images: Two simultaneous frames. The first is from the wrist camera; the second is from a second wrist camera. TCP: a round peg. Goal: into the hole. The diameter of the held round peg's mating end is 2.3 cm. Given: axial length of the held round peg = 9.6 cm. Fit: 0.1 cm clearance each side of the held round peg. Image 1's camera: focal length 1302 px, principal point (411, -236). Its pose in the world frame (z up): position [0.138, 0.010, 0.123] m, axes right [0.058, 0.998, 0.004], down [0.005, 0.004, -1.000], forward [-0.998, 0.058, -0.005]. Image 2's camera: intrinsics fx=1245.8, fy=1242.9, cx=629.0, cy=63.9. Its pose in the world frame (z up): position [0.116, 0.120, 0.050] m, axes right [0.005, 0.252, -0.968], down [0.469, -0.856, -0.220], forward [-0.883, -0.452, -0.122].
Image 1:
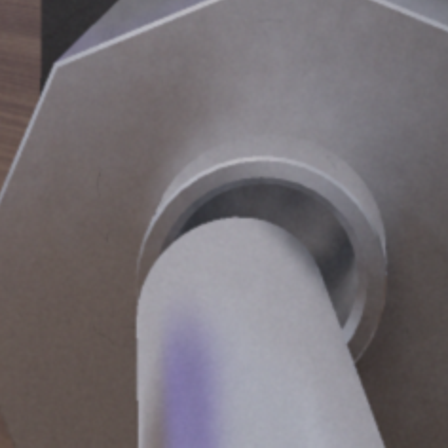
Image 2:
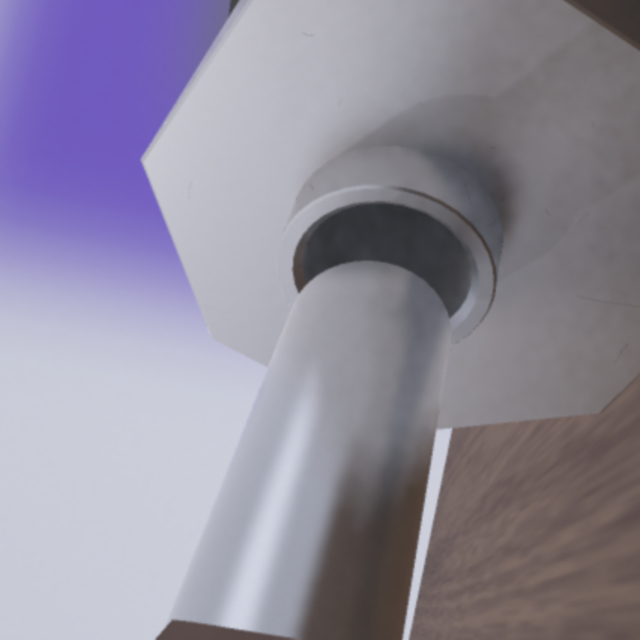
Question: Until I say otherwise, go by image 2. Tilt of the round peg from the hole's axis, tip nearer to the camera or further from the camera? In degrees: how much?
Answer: Further, 10.2 degrees
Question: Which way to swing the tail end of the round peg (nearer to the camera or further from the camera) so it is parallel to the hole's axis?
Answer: Further
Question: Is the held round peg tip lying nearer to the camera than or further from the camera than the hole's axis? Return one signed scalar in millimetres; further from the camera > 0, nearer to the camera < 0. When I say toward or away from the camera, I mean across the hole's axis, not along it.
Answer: 2.8
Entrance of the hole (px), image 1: (261, 282)
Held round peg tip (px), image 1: (232, 311)
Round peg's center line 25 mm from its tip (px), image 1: (251, 412)
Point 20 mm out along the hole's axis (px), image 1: (247, 353)
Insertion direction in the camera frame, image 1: [-0.04, -0.01, 1.00]
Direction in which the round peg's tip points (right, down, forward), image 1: [-0.21, -0.01, 0.98]
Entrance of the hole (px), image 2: (386, 277)
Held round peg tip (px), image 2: (370, 332)
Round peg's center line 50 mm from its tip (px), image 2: (299, 586)
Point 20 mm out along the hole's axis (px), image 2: (360, 371)
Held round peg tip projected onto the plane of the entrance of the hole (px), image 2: (381, 291)
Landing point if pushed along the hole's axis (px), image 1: (239, 281)
